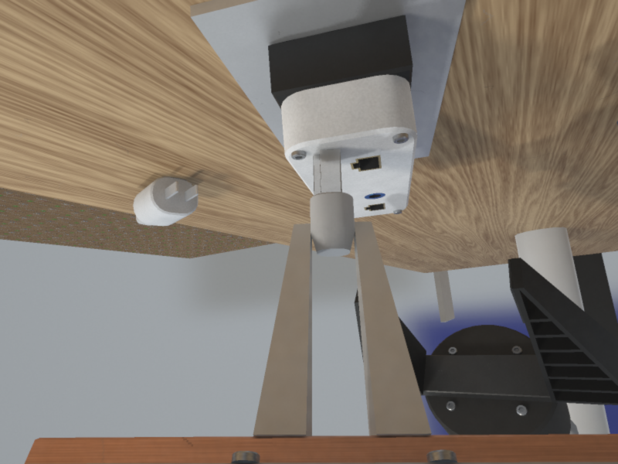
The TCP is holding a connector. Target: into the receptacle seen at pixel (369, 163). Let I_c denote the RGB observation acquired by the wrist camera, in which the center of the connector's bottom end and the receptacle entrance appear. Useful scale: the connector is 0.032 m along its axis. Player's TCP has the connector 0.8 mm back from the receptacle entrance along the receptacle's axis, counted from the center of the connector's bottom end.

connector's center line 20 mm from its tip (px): (332, 214)
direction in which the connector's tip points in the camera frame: [-0.02, -0.96, 0.27]
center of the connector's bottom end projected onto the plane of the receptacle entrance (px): (329, 155)
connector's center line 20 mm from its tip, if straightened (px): (335, 215)
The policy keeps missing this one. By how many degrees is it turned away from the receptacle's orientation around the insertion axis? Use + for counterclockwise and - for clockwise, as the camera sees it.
-9°
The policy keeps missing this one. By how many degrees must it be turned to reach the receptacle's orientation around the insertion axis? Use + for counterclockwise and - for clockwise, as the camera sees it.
9°
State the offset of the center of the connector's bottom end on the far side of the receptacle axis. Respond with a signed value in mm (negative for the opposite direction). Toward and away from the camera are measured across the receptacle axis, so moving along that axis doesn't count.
-13.1
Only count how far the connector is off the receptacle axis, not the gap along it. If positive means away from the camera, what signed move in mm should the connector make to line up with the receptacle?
+13.1 mm
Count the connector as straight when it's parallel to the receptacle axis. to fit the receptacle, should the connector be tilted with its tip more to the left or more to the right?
left
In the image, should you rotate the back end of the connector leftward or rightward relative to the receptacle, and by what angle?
Rightward, 3°
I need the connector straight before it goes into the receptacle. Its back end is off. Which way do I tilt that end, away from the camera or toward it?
Away from the camera.
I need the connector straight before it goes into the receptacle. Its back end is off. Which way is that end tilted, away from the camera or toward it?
Toward the camera.
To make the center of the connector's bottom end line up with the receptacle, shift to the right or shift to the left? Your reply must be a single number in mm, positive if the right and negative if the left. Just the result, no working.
13.0
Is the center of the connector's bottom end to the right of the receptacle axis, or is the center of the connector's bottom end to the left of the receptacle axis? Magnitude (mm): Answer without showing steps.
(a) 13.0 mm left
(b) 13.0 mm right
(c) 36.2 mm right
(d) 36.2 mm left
a
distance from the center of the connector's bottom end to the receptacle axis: 18.5 mm
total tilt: 6°
